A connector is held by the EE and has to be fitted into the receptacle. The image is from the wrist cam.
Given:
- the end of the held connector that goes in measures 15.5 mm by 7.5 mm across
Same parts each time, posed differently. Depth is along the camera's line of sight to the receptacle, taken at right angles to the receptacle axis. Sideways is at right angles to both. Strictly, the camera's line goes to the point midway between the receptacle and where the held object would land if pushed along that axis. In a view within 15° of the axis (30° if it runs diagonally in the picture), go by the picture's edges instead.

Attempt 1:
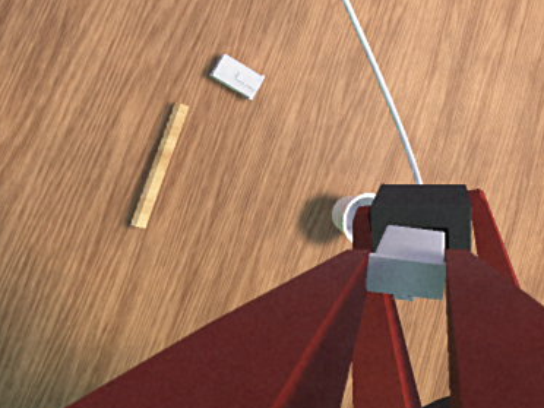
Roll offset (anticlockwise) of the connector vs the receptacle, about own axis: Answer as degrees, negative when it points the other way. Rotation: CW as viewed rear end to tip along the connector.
-7

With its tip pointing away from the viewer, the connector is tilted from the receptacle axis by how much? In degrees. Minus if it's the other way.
0

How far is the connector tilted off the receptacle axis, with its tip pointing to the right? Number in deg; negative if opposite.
2

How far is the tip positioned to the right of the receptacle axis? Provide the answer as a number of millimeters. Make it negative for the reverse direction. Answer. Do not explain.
-1.8

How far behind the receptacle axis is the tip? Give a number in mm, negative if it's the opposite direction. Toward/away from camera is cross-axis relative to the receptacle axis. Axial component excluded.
-2.1

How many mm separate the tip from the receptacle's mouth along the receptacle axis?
8.2 mm

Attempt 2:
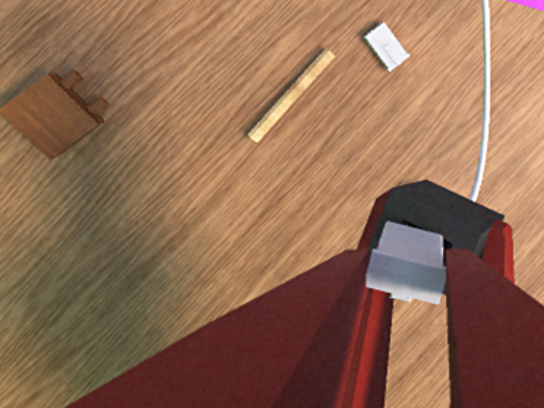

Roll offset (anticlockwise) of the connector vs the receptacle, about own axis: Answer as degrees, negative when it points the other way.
7

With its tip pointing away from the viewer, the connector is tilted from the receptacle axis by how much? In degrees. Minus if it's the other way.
13

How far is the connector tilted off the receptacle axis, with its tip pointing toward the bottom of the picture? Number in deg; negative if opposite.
-15

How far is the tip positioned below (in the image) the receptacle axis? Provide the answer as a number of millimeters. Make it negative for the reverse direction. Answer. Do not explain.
-2.1

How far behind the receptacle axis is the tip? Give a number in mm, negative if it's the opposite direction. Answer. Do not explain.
1.2

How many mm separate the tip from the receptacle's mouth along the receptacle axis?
3.0 mm

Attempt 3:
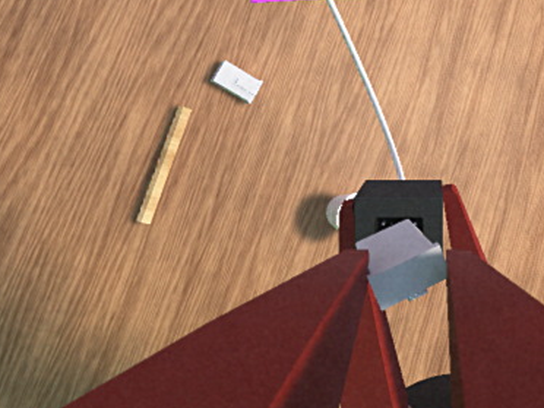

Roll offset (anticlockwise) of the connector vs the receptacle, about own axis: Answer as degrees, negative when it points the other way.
21

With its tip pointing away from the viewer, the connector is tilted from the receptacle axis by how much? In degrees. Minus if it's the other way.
5

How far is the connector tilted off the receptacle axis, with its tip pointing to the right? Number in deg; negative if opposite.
-15

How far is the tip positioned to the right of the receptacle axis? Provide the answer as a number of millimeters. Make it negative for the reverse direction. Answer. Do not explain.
-2.3

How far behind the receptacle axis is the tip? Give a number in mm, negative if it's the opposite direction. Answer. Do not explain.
-4.0

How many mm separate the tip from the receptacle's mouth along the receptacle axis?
28.7 mm

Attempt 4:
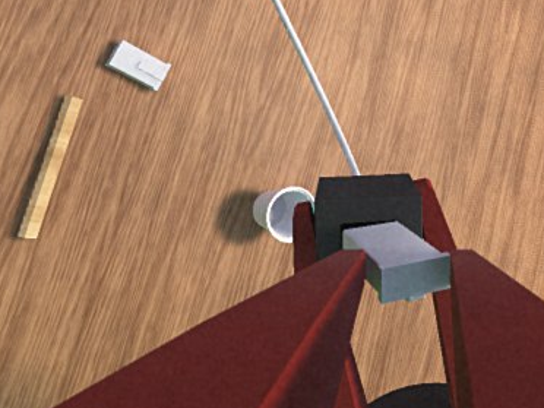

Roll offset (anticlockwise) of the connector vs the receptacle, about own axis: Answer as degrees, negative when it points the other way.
-1

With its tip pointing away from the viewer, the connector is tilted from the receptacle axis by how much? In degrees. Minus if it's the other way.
-5

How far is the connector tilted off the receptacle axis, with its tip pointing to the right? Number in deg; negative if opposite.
-19

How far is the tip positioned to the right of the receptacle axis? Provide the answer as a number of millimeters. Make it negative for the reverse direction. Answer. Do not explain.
0.1

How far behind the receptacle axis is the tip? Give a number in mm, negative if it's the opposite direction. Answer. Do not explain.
0.0

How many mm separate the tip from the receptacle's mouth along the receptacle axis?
2.7 mm

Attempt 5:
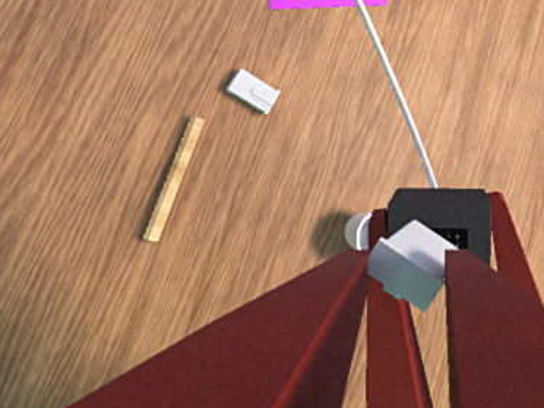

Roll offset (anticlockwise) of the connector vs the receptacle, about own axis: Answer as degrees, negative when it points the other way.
-31

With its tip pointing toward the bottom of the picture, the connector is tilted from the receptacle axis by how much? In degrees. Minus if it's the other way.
1

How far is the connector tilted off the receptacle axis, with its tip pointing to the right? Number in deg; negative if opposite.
12

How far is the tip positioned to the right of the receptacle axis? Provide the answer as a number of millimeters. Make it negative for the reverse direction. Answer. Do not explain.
-2.2

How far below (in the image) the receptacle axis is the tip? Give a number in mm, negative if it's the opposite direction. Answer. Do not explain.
0.0

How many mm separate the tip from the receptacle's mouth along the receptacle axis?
Unclear when looking along the axis: probably 0 to 9 mm. A look from the side would help.

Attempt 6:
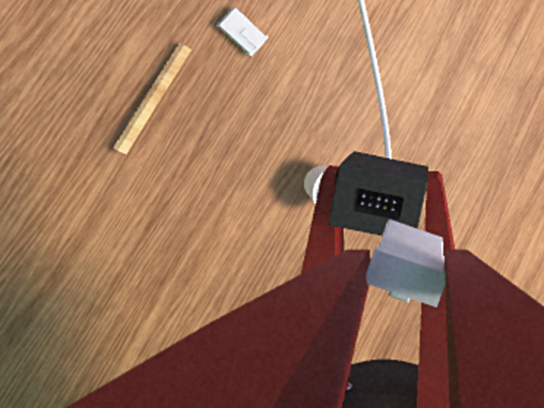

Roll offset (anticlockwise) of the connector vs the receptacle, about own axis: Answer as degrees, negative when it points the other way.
-8

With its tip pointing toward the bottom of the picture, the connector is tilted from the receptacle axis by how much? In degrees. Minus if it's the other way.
0

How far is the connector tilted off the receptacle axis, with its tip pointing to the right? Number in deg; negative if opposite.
0

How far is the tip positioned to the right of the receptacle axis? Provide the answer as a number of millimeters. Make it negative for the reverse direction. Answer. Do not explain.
11.9

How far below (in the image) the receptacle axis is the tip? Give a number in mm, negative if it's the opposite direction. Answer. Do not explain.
3.2

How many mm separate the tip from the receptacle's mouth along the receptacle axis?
Unclear when looking along the axis: probably 17 to 35 mm. A look from the side would help.

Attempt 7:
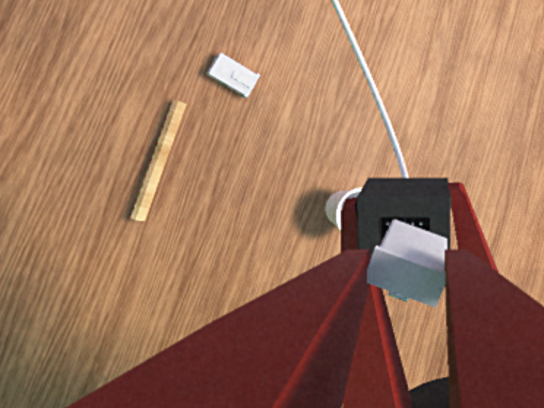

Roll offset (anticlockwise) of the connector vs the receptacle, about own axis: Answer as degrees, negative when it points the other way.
-20

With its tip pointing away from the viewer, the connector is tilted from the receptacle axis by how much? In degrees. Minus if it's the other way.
0

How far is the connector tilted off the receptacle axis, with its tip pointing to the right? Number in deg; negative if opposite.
3

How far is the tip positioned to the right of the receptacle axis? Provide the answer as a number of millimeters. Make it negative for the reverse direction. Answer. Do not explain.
3.7

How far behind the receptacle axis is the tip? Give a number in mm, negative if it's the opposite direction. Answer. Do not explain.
-3.3

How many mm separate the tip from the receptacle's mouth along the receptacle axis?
20.0 mm

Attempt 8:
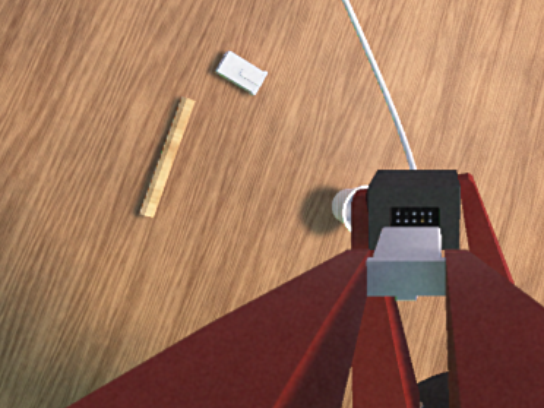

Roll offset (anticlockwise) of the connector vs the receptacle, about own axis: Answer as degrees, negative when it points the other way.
0

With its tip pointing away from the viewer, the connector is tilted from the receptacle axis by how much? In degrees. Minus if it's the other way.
0

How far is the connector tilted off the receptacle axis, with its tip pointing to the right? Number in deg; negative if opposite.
0

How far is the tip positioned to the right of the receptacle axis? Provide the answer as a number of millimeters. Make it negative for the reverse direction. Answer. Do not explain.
0.0

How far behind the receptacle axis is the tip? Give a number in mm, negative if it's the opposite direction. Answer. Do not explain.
0.0

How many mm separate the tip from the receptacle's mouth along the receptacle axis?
22.3 mm
